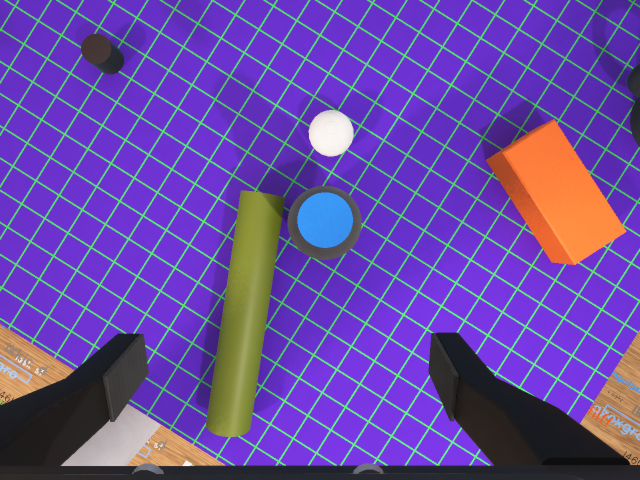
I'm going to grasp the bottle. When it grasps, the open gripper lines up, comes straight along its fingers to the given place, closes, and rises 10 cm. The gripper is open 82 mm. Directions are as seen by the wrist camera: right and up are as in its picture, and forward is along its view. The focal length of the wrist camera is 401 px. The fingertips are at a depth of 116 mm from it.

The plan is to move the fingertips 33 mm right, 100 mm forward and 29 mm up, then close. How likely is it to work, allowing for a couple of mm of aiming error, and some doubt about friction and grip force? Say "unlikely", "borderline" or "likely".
unlikely
